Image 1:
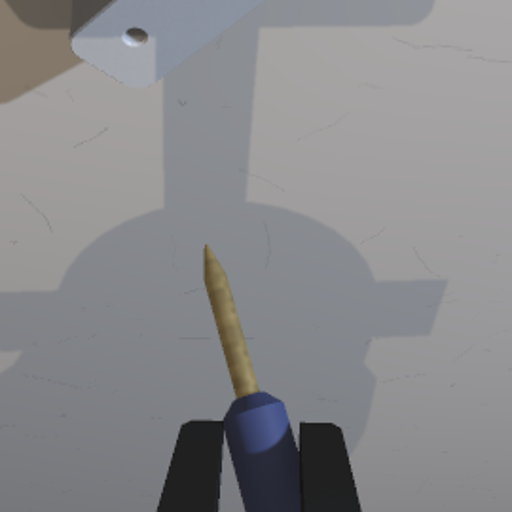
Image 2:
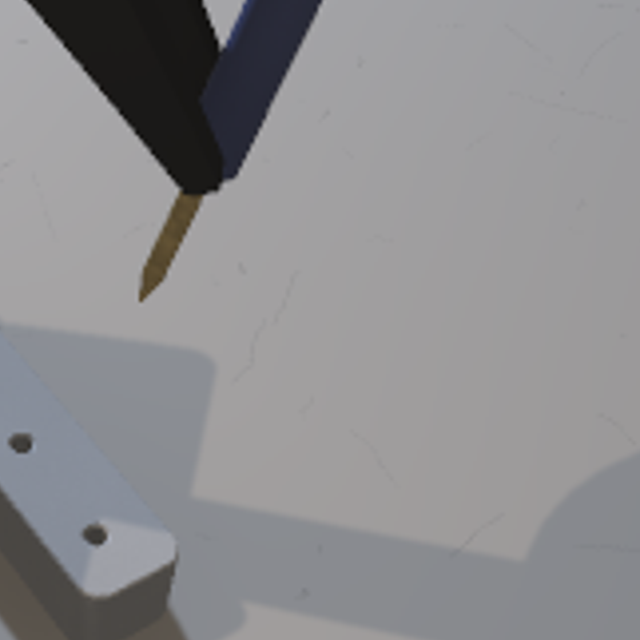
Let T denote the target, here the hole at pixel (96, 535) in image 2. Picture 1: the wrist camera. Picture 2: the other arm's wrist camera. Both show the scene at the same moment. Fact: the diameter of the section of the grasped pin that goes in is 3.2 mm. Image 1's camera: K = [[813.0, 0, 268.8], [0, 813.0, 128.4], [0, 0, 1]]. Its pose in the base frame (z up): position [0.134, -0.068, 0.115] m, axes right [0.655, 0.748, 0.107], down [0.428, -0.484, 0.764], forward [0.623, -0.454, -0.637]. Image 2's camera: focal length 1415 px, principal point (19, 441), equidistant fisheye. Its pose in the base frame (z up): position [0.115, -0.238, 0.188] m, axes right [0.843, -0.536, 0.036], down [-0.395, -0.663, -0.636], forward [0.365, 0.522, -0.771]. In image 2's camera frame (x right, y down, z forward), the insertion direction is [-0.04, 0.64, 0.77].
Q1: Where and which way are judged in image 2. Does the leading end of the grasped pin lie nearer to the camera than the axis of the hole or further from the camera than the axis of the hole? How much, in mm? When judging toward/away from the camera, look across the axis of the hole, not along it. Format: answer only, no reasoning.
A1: Further, 10 mm

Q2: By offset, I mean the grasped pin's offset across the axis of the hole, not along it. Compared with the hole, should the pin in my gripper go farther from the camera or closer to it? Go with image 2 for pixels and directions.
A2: It should go closer to the camera.

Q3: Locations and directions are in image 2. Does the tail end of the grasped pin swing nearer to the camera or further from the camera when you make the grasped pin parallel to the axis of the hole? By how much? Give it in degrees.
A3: Nearer, 11°

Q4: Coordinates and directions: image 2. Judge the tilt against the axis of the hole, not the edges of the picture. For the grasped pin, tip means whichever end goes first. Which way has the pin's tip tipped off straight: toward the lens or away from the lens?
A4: Toward the lens, by 11°.

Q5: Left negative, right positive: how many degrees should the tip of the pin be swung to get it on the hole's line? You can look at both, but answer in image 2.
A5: 15°

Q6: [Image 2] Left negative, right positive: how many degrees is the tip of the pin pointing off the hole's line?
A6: -15°

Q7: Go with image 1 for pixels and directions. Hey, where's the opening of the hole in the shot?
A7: (135, 37)

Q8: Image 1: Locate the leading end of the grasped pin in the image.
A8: (206, 244)

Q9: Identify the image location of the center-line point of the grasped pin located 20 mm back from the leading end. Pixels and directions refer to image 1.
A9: (245, 387)

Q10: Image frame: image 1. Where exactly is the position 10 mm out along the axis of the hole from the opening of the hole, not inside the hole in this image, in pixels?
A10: (135, 79)

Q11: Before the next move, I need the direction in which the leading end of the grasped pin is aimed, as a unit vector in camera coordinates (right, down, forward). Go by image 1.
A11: [-0.29, -0.87, 0.39]

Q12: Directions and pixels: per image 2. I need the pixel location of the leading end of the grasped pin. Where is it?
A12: (140, 301)

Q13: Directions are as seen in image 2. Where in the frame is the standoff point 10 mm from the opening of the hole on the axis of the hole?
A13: (101, 495)

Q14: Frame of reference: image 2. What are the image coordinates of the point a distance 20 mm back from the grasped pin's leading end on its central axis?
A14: (197, 182)

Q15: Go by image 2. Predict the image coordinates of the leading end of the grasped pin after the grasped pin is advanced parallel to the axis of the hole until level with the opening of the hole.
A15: (113, 487)

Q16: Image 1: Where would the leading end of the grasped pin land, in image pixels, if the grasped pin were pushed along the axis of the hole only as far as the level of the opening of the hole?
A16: (192, 40)
